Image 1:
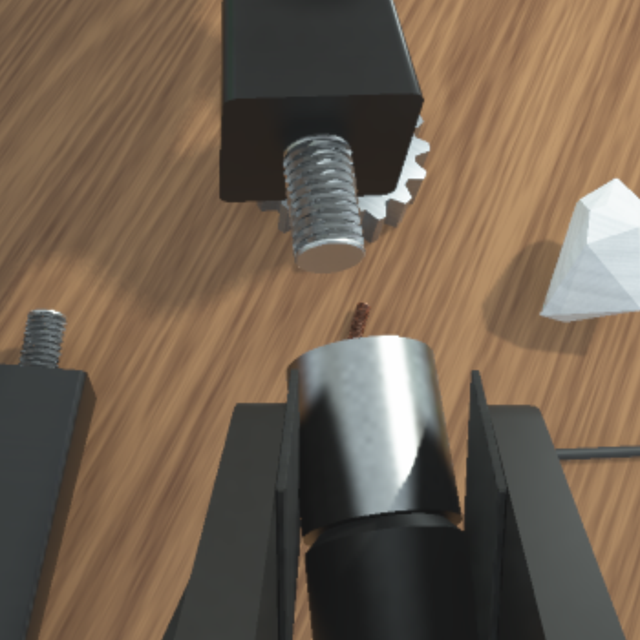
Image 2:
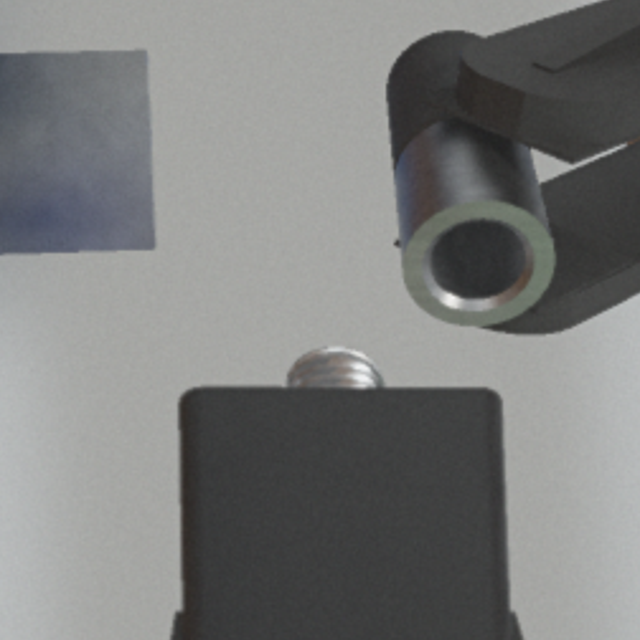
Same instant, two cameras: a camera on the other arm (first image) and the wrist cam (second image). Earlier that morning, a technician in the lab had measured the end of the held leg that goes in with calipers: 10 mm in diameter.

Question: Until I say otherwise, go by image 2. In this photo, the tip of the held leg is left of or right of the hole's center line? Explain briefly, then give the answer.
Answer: Leading end at [334, 383], hole at [478, 265]
Gap along the axis ≈ 21.5 mm
Pushed straight in, it lands at [331, 259]
Its miss has a component of 145.8 px left
Scale that way ≈ 9.2 px/mm
Offset = 145.8 / 9.2 = 15.8 mm
So: left
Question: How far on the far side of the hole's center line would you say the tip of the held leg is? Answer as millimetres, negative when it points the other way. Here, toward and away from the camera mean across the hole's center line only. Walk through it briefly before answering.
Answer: Image 2: leading end at [334, 383], hole at [478, 265]
Image 1: leading end at [330, 258], hole at [360, 365]
Let g be the gap along the axis, d the offset away from image 2's camera, and s the offset to the right in image 2
s ≈ -15.8 mm
In image 2 it looks 8.9 mm out along the axis: 0.57 g + 0.82 d + 0.07 s = 8.9
In image 1 it looks 14.7 mm out along the axis: 0.94 g + 0.1 d + 0.33 s = 14.7
Solving: g = 21.5 mm, d = -2.7 mm
So: -2.7
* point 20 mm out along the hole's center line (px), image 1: [339, 210]
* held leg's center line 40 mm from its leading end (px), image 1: [300, 26]
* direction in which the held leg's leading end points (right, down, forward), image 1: [0.13, 0.87, -0.48]
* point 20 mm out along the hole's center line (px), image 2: [497, 380]
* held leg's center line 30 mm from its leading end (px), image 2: [341, 613]
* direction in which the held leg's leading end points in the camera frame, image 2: [0.00, -0.64, 0.77]
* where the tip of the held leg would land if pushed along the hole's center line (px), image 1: [349, 411]
